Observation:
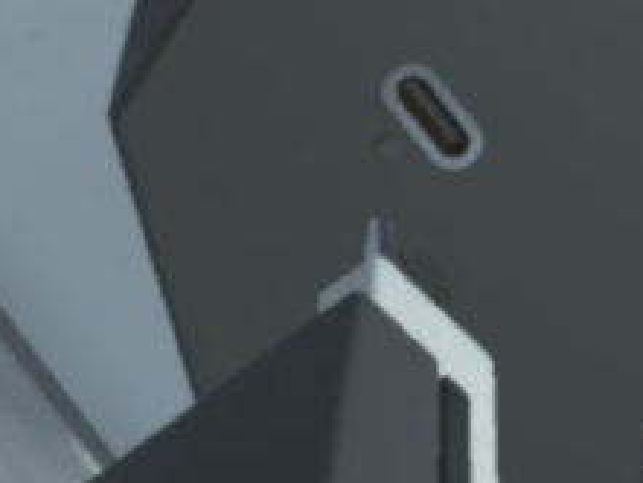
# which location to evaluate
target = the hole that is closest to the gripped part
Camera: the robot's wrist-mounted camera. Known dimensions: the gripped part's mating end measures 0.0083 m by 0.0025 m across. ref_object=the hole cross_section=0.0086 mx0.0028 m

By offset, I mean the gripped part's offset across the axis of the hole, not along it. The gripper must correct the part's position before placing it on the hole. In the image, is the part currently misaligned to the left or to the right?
To the left
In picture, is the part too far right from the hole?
No
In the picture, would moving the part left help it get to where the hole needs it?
No
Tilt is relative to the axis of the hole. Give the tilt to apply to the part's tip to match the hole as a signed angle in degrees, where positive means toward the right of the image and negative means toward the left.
-4°
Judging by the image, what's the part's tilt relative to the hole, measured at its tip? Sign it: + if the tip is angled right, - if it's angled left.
4°
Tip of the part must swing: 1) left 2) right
1
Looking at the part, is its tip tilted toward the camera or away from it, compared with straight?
toward
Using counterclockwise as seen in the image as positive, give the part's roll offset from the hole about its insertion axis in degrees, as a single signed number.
6
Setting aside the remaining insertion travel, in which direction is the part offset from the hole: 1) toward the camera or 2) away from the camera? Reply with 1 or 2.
1
